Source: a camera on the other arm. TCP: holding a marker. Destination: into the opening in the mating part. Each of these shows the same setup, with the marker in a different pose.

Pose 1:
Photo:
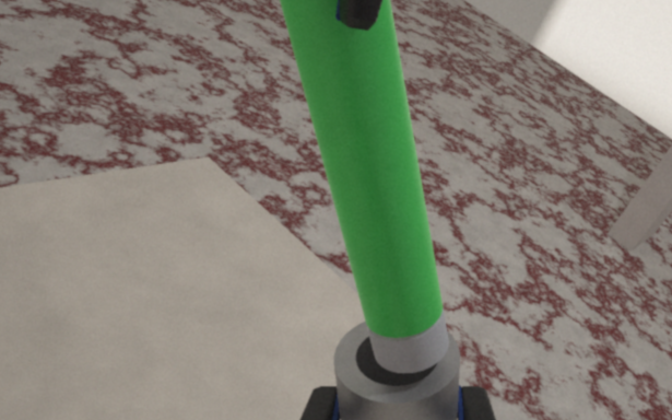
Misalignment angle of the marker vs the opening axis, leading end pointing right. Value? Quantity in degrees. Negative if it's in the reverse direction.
9
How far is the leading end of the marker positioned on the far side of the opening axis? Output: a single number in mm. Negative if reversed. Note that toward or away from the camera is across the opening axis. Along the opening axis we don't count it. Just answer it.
-2
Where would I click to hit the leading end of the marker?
[412, 349]
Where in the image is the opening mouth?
[397, 355]
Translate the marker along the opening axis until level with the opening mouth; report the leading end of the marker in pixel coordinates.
[412, 361]
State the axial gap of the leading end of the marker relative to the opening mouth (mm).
4

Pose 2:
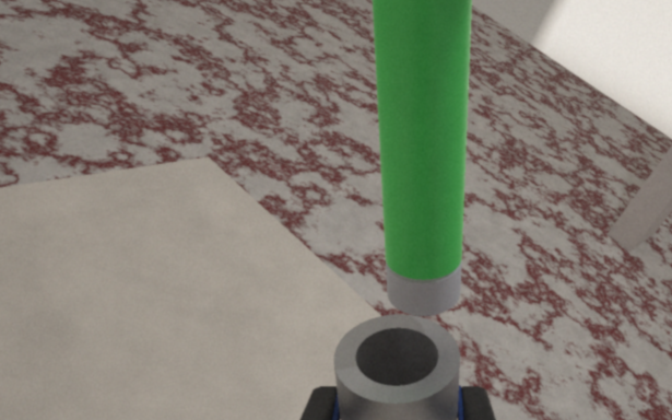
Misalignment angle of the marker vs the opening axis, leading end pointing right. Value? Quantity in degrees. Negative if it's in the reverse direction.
0
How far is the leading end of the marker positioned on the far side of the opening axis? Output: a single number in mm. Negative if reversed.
9
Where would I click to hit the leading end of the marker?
[423, 295]
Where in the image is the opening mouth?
[397, 355]
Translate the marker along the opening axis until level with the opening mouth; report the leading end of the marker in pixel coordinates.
[423, 329]
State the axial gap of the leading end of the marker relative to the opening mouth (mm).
11

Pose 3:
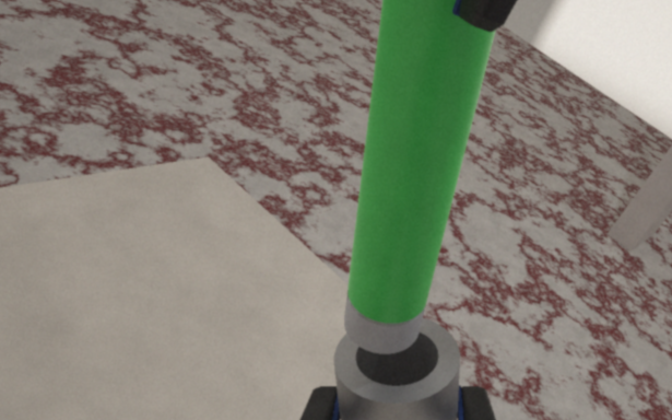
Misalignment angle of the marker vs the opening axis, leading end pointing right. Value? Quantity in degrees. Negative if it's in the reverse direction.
-9
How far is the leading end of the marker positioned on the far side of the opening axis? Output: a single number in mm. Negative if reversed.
1
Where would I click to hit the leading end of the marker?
[381, 326]
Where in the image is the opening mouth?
[397, 355]
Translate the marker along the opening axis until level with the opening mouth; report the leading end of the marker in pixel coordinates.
[382, 353]
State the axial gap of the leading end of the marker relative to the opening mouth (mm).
9

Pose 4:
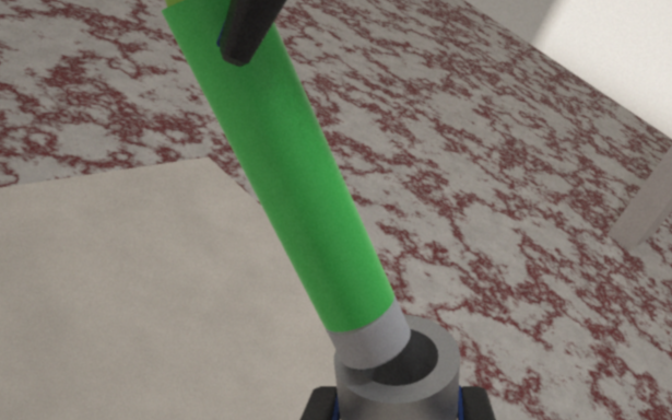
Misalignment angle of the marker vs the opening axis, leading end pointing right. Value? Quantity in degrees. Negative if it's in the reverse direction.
19
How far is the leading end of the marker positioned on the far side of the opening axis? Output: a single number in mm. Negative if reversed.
0
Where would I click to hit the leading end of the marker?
[377, 347]
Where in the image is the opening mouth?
[397, 355]
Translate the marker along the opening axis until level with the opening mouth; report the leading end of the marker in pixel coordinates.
[377, 356]
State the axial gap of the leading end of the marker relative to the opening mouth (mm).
3

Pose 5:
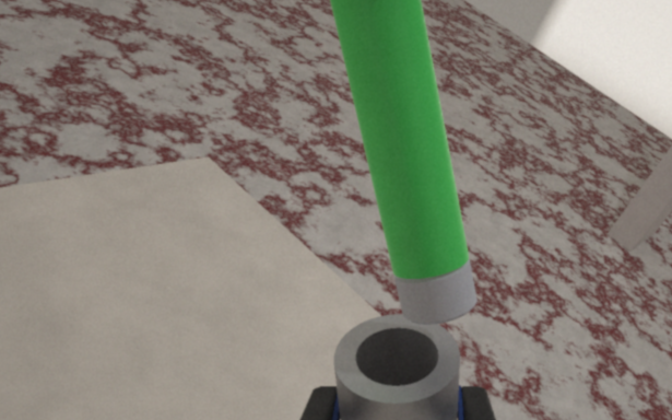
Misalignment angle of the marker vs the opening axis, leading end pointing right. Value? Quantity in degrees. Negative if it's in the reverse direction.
11
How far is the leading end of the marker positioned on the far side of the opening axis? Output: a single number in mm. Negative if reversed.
3
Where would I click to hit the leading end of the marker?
[440, 309]
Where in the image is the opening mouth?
[397, 355]
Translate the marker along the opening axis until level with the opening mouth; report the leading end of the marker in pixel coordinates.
[439, 345]
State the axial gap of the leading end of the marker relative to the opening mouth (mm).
11

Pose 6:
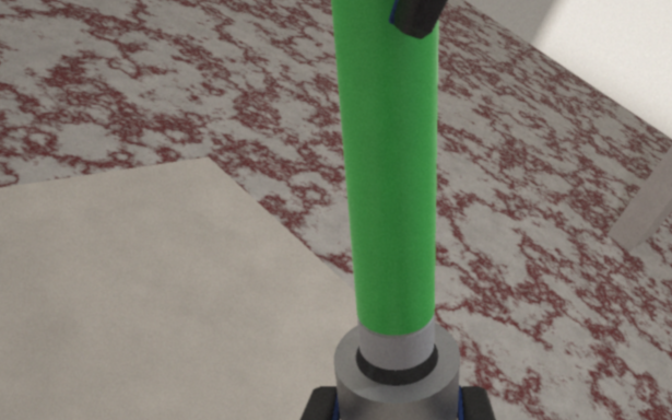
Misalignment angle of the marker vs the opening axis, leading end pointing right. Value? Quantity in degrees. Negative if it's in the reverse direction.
0
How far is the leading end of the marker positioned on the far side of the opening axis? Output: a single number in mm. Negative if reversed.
0
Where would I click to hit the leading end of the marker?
[396, 346]
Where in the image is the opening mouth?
[397, 355]
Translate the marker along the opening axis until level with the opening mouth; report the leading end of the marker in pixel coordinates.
[397, 355]
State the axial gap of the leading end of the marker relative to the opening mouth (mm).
3
